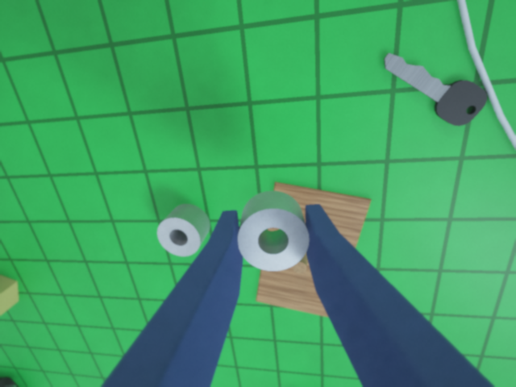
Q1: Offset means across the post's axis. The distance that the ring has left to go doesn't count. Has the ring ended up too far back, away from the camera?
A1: No
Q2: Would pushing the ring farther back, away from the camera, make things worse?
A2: No
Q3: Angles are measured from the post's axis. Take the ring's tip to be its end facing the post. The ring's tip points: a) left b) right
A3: a
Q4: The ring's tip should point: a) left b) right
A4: b
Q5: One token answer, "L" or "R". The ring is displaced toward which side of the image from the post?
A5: L
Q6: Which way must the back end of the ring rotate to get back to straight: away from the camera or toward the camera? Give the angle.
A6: Away from the camera, 4°
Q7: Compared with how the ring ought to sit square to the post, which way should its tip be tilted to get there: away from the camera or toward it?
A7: Toward it
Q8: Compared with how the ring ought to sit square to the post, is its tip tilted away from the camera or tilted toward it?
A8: Away from the camera
